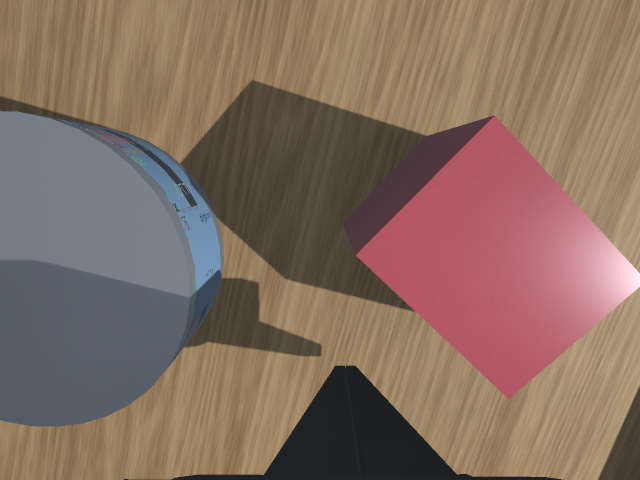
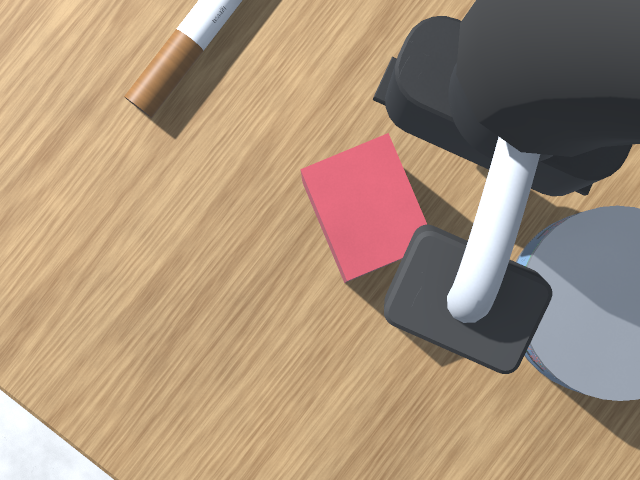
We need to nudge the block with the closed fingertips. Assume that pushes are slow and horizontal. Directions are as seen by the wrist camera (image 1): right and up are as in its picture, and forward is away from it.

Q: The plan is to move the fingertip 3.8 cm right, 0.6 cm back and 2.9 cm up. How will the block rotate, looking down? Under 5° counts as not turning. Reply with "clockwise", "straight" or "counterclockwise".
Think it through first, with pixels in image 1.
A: The push goes from (345, 370) to (459, 290).
In image 1, it goes mostly right.
The center of mass is at (461, 246). Projected to the push's height, it's at (444, 236).
The push's line passes below the center of mass.
Pushing right, below the center of mass, turns it counterclockwise.
Answer: counterclockwise
